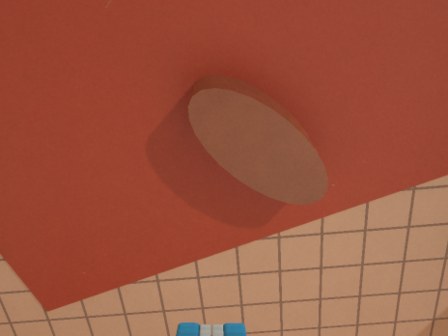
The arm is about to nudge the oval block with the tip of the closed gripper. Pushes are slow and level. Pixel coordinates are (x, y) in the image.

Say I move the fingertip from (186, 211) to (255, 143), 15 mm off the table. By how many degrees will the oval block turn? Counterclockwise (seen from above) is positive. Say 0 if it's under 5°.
0
